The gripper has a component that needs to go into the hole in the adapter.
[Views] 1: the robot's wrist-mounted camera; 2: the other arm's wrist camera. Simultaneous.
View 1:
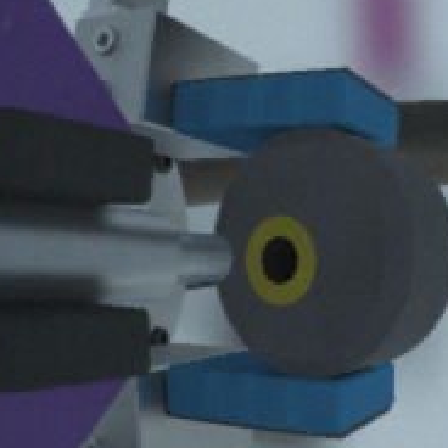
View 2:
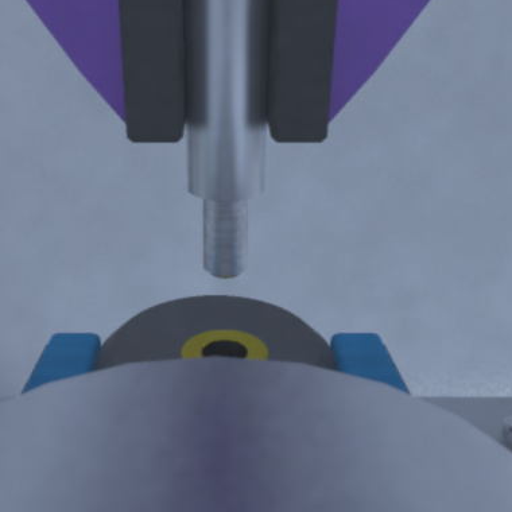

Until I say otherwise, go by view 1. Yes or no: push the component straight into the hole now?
Yes. It's lined up and straight, so guide it straight in.
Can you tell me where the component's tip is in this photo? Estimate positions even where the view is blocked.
(219, 258)
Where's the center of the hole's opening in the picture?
(279, 260)
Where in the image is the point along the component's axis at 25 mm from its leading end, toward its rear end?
(42, 251)
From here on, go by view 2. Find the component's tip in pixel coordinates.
(225, 271)
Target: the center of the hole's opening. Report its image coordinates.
(224, 352)
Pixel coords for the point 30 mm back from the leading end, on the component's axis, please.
(227, 12)
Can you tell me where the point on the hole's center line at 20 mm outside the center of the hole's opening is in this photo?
(225, 210)
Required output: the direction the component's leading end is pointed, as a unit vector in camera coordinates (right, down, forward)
[0.00, 0.85, 0.52]
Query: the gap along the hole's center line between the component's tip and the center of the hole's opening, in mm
12 mm
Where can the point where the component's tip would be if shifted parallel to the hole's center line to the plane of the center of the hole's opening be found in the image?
(224, 352)
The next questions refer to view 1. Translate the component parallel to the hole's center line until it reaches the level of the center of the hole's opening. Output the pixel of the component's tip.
(279, 260)
